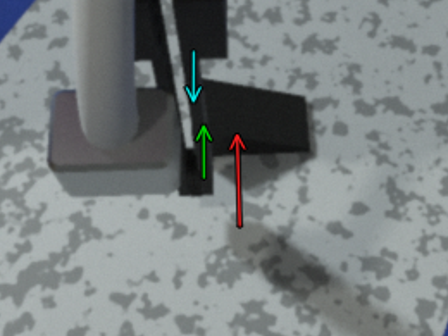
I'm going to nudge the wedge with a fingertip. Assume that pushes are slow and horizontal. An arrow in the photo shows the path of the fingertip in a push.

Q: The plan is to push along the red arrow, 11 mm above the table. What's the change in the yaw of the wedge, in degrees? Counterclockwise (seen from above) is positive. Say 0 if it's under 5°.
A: 0
